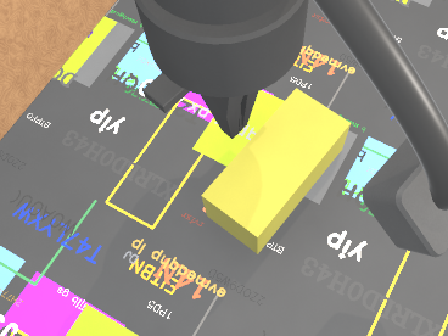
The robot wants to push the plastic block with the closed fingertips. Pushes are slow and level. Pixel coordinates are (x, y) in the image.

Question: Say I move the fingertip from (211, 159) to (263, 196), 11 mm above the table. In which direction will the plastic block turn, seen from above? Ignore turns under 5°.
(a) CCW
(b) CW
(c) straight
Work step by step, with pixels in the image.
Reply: In the image, it goes mostly right.
The center of mass is at (277, 170). Projected to the push's height, it's at (276, 175).
The push's line passes below the center of mass.
Pushing right, below the center of mass, turns it counterclockwise.
Answer: a
